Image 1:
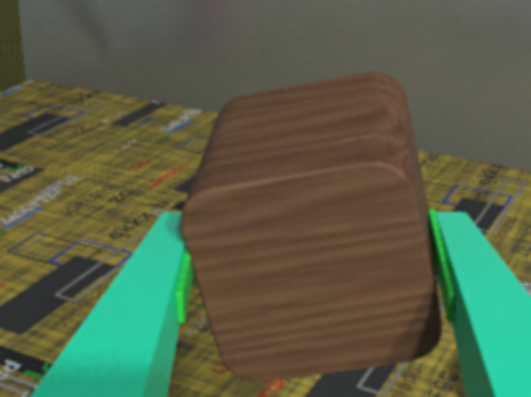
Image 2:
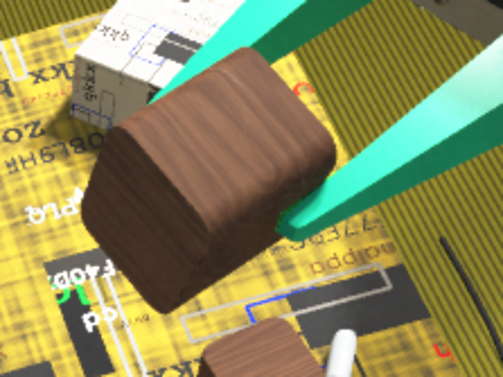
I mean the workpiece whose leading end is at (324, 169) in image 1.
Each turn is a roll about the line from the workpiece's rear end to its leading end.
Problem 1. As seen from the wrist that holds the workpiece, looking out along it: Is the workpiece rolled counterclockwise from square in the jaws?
Yes
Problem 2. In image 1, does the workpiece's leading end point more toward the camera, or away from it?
Away
